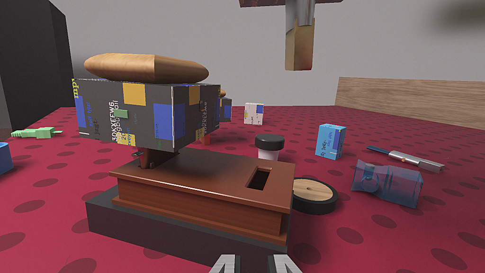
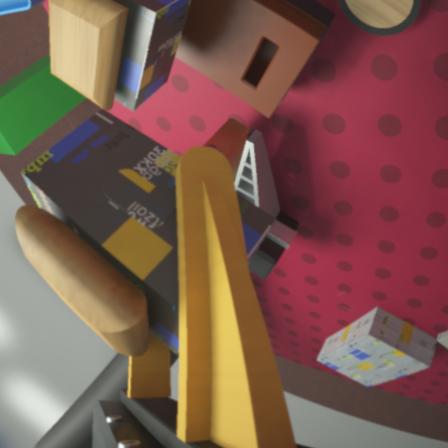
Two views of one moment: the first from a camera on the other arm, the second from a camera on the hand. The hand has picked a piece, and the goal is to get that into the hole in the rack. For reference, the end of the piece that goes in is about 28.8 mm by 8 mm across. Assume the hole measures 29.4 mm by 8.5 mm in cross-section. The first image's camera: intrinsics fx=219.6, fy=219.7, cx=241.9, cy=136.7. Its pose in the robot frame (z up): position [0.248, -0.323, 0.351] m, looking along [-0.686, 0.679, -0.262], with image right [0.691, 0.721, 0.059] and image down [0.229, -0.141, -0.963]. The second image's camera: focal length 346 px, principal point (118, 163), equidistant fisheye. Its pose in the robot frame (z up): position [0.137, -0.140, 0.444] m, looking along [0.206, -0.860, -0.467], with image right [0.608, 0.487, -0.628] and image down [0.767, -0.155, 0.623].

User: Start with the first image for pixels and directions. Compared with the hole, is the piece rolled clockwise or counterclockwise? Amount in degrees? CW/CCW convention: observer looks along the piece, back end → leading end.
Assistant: 13° counterclockwise

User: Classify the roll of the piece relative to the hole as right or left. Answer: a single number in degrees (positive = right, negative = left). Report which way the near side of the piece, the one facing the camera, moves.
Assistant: 13

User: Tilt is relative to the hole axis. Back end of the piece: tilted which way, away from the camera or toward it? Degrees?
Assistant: Toward the camera, 3°

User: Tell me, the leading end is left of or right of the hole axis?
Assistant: right

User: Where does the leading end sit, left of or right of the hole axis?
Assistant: right

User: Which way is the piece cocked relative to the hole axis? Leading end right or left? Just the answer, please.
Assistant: right

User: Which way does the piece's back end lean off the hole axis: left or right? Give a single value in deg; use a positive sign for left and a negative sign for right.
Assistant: 5

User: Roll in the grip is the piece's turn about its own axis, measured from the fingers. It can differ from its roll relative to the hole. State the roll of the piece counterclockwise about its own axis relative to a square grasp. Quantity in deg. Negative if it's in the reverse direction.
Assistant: 13
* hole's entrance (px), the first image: (260, 176)
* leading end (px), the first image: (296, 70)
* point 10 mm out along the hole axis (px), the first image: (261, 160)
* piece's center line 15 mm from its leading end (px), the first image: (297, 37)
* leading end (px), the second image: (234, 148)
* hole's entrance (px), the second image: (259, 64)
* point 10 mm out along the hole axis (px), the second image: (252, 73)
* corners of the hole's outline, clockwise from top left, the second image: (263, 37), (278, 47), (255, 89), (241, 80)
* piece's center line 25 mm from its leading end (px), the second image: (195, 192)
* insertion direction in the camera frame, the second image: [0.63, -0.62, 0.47]
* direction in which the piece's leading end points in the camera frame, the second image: [0.69, -0.61, 0.39]
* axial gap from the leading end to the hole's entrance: 59.4 mm
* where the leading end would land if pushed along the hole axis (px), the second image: (283, 76)
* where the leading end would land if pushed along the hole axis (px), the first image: (283, 179)

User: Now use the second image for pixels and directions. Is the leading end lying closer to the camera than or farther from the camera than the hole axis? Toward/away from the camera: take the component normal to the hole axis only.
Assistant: closer

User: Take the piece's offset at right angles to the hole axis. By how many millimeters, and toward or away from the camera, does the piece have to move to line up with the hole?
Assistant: 3.3 mm away from the camera.

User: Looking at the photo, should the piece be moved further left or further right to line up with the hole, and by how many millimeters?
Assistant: Further left, 13.1 mm

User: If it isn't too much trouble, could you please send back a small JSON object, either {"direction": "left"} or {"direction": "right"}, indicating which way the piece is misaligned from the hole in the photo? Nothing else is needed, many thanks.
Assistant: {"direction": "right"}

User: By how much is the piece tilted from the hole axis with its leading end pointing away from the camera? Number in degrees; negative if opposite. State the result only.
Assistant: -4

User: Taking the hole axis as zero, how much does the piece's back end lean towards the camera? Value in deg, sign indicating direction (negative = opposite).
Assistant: -4
